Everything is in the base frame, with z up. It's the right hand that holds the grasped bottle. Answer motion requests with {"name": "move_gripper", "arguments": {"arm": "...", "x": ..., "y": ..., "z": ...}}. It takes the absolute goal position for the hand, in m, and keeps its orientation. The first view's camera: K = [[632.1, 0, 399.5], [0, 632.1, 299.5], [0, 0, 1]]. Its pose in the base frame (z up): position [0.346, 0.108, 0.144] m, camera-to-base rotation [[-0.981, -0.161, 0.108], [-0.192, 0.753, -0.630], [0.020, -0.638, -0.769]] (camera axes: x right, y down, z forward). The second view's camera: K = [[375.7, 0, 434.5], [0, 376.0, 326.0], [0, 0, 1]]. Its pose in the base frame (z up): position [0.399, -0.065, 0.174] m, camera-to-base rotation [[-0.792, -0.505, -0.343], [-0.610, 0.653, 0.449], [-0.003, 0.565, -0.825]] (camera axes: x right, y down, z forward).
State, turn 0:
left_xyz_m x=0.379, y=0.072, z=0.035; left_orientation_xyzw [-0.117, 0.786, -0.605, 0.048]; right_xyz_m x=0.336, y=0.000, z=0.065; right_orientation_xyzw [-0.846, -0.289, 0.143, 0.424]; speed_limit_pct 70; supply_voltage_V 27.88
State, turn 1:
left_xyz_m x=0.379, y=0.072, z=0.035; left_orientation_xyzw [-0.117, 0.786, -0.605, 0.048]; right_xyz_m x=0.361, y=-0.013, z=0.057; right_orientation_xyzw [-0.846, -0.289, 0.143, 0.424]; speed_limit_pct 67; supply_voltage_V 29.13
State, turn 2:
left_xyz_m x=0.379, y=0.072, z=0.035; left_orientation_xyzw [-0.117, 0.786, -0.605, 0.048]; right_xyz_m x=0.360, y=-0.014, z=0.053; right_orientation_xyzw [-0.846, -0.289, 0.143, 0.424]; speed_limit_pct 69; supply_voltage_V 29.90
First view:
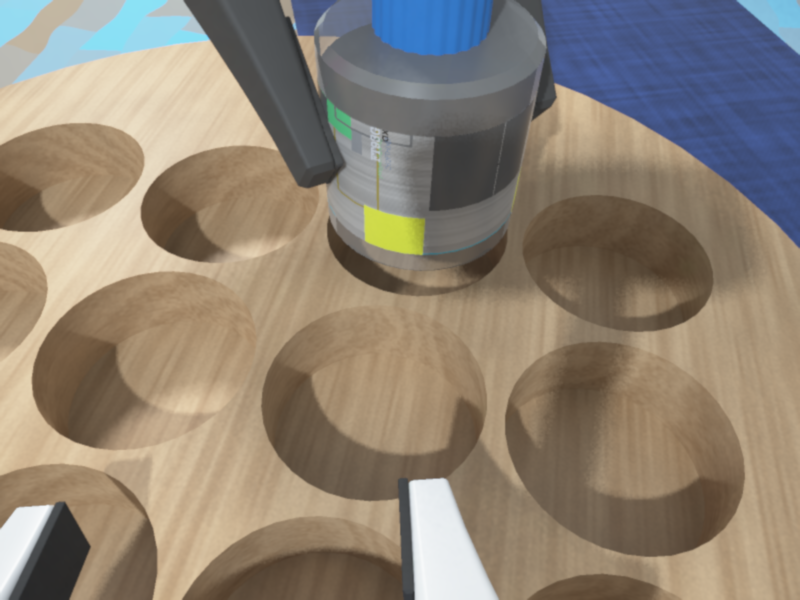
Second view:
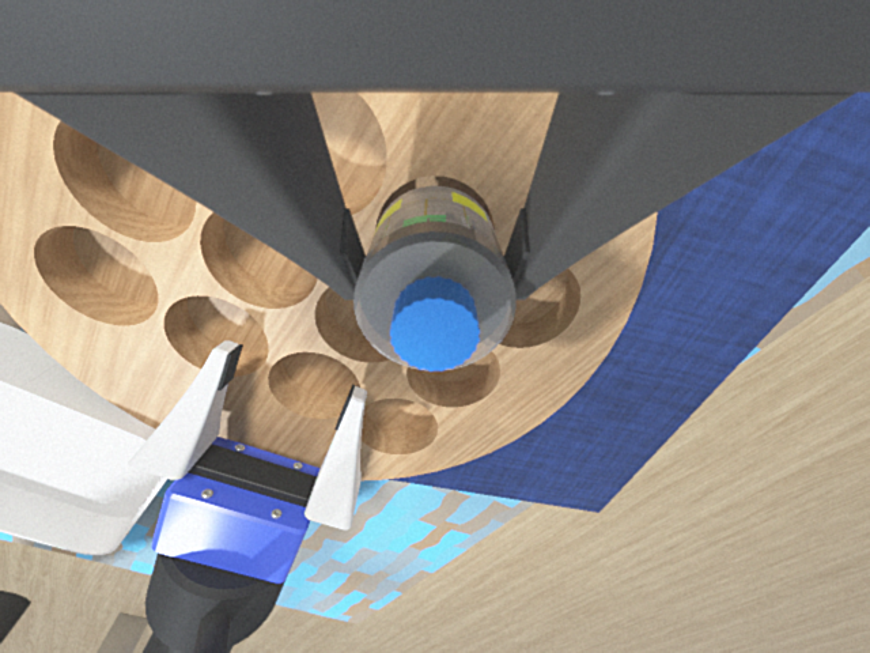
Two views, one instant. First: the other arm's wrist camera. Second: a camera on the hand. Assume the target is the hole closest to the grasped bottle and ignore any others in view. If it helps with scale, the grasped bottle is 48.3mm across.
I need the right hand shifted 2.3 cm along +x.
{"name": "move_gripper", "arguments": {"arm": "right", "x": 0.383, "y": -0.014, "z": 0.053}}
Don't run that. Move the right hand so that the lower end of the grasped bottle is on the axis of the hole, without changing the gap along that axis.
{"name": "move_gripper", "arguments": {"arm": "right", "x": 0.360, "y": -0.014, "z": 0.053}}
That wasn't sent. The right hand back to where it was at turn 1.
{"name": "move_gripper", "arguments": {"arm": "right", "x": 0.361, "y": -0.013, "z": 0.057}}
